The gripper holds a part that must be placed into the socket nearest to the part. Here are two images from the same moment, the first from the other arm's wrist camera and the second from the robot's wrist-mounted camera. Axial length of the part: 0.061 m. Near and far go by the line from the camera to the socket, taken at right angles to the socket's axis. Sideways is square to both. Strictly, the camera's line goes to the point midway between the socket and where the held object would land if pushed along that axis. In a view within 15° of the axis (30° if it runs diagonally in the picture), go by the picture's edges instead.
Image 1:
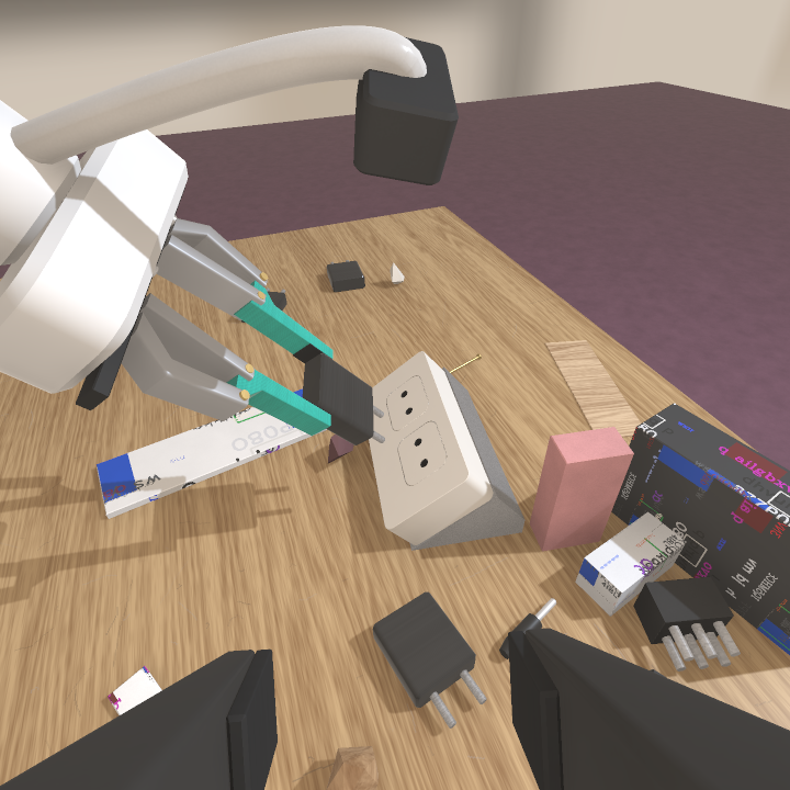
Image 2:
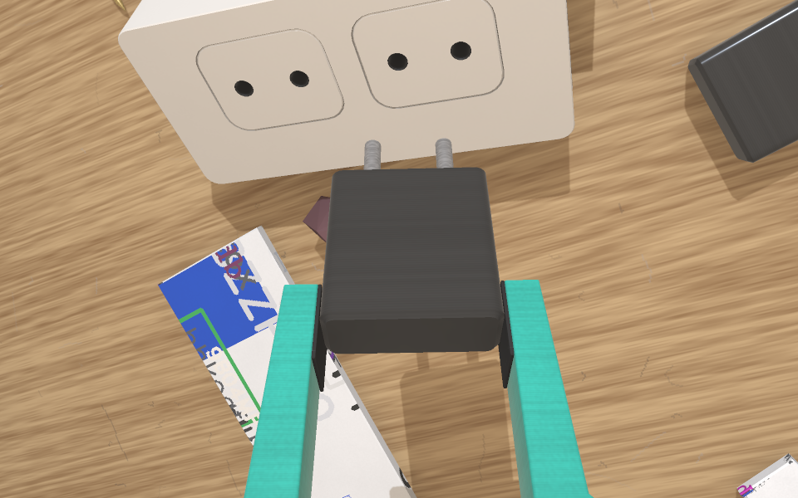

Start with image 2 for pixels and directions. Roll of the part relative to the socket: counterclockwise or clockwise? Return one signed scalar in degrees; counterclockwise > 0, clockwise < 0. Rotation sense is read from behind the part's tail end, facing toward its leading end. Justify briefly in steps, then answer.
Across its leading end, its midline runs from (365, 144) to (451, 142)
Matched to the socket, that would run from (366, 152) to (450, 135)
So it's rolled about 13° clockwise
Final answer: -13
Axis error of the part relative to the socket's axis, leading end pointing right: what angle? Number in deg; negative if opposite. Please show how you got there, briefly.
Leading end at (408, 143)
50 mm back along its center line: (411, 295)
If it were straight, that would be at (389, 293)
The difference has a component of 22.2 px right
At about 4.54 px/mm, that's 22.2 / 4.54 = 4.9 mm
Its tail end leans asin(4.9 / 50) = 6° that way, so its leading end points left
Final answer: -6
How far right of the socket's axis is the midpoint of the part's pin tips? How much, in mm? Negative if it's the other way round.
-2.9
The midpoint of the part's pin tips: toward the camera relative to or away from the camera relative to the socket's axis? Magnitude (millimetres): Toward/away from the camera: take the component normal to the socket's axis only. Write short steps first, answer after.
Image 2: leading end at (408, 143), socket at (428, 56)
Image 1: leading end at (382, 427), socket at (421, 452)
Let g be the gap along the axis, d the offset away from image 2's camera, and s the offset to the right in image 2
s ≈ -2.9 mm
In image 2 it looks 23.0 mm out along the axis: 0.55 g + 0.83 d + 0.01 s = 23.0
In image 1 it looks 2.6 mm across the axis (down is positive): 0.71 d + 0.7 s = 2.6
Solving: g = 32.0 mm, d = 6.5 mm
Final answer: Away, 6.5 mm
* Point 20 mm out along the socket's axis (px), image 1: (402, 437)
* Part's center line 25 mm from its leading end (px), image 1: (355, 410)
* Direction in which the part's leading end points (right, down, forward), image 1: [0.63, 0.45, 0.64]
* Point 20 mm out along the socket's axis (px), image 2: (424, 98)
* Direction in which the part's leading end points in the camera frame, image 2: [-0.01, -0.77, 0.64]
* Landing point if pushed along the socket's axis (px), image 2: (416, 74)
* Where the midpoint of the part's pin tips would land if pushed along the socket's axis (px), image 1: (413, 451)
